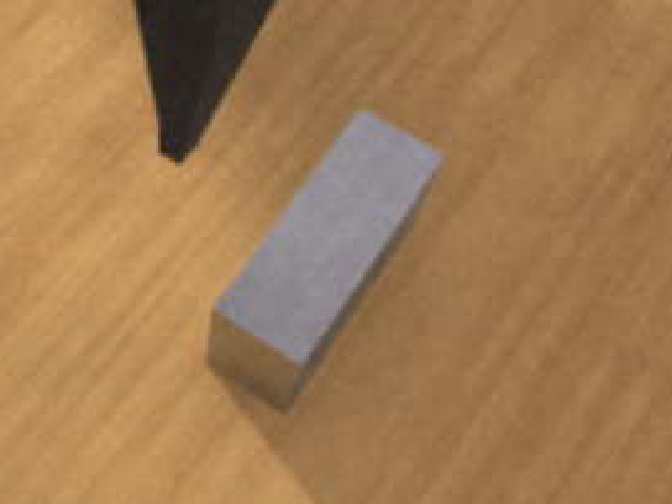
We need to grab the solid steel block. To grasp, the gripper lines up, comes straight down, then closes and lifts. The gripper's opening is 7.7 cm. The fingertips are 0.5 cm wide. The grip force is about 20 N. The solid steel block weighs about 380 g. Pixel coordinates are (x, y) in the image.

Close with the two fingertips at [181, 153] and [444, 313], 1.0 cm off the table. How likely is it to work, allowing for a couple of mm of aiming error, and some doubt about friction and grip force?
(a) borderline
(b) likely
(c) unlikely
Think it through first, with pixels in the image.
Way in: clear.
The fingers overlap it by 2.3 cm from their tips.
Width at the pads: 2.3 cm
Once gripped, the pads press on it about 5° from head-on.
Weight: about 380 g
Center of mass: [323, 261], 0.8 cm horizontally from the middle of where it's gripped
The pads can hold that.
Answer: b
